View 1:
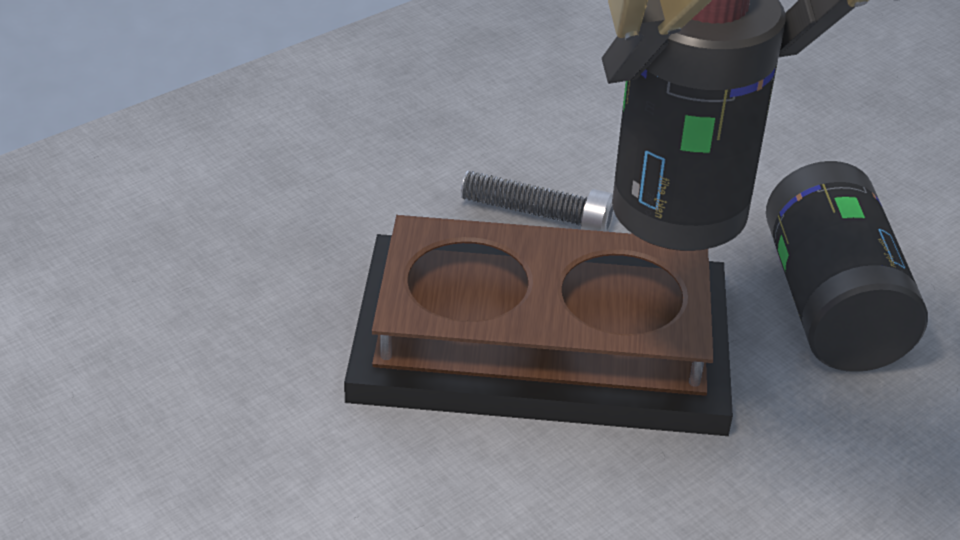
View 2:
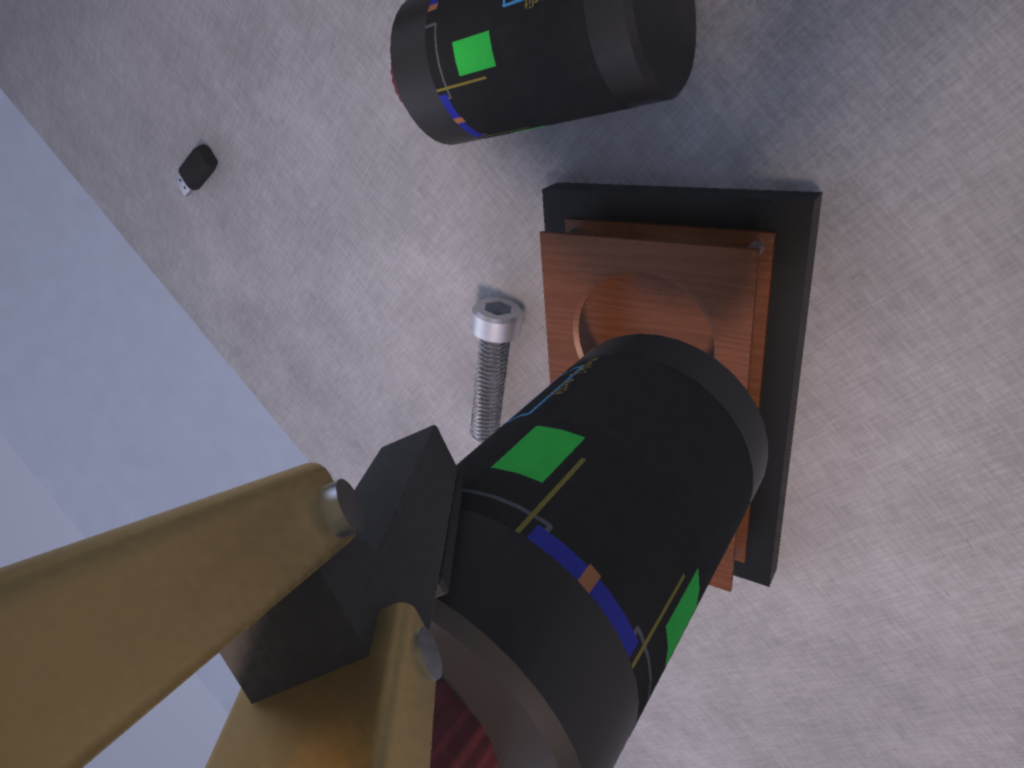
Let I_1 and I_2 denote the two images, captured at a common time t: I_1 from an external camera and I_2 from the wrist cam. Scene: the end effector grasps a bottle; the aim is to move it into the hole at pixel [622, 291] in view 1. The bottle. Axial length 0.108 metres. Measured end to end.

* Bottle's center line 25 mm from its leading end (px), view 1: [686, 161]

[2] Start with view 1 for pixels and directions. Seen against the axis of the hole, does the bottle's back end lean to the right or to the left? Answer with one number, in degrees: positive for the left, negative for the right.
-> 0
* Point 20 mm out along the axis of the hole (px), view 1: [626, 257]
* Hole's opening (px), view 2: [641, 343]
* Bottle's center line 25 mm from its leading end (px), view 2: [619, 480]
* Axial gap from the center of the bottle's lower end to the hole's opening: 8.0 cm
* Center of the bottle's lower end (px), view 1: [679, 210]
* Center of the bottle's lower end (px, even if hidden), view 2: [660, 429]

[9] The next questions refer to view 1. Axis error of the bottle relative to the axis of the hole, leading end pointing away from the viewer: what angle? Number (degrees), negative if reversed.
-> 0

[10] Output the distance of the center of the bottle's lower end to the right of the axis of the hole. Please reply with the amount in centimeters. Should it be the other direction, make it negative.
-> 1.9

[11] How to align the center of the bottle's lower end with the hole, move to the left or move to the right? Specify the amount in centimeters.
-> 1.9 cm left
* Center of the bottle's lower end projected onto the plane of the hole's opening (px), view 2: [749, 318]
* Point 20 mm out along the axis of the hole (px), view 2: [619, 364]

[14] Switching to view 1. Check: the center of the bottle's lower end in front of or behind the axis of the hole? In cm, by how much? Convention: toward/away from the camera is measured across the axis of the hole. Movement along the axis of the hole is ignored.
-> 3.8 cm in front

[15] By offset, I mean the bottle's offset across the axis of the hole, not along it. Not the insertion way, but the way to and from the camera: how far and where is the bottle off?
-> 38 mm too close to the camera
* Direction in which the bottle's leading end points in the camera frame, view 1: [-0.03, 0.76, 0.65]
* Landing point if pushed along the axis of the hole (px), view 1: [657, 353]
